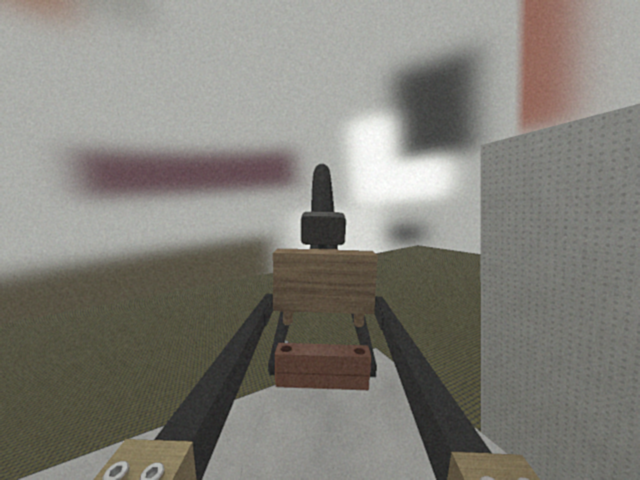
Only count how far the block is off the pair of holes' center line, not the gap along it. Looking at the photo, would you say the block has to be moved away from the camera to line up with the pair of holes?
No
